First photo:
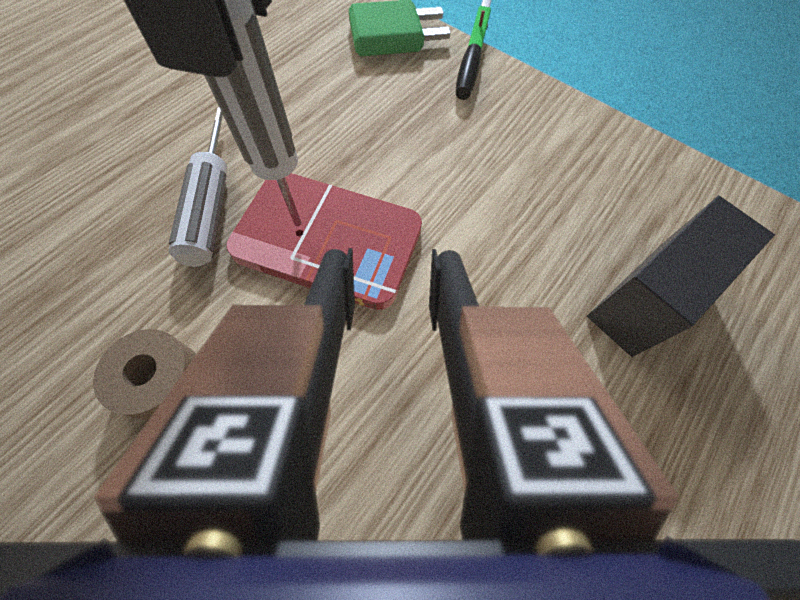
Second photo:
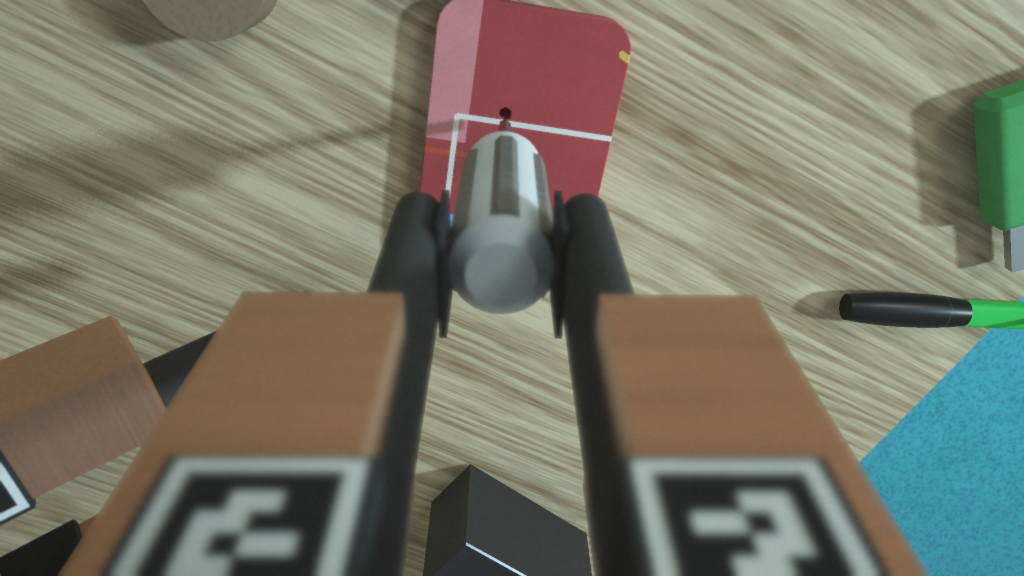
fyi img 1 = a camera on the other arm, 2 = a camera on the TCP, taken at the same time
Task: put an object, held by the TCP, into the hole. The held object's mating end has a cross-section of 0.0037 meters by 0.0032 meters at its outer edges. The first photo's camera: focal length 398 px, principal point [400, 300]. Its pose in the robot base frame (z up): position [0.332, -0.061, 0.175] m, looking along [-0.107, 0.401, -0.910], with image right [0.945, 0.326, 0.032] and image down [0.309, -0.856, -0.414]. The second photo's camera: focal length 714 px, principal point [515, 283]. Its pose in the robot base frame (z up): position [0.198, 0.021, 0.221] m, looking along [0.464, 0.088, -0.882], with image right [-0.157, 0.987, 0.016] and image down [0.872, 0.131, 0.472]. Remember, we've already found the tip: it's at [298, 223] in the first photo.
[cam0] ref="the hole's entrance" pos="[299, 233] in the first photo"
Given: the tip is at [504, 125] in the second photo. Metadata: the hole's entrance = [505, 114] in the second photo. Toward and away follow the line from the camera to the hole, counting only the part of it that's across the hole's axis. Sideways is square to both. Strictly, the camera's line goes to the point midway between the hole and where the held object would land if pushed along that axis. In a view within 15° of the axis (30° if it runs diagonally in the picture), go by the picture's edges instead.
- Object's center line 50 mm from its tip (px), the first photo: [267, 143]
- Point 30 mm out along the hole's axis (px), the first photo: [285, 193]
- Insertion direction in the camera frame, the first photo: [-0.03, 0.41, 0.91]
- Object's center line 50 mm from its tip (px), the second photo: [503, 180]
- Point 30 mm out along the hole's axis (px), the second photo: [505, 144]
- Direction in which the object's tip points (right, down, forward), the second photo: [-0.01, -0.45, 0.89]
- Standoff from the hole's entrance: 8 mm
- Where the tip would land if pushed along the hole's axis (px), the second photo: [504, 117]
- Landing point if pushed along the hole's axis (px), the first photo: [301, 233]
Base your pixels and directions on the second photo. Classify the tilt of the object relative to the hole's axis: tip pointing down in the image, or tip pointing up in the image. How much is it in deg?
Down, 1°
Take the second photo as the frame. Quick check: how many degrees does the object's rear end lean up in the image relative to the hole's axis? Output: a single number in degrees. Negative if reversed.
1
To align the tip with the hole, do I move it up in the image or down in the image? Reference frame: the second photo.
Up
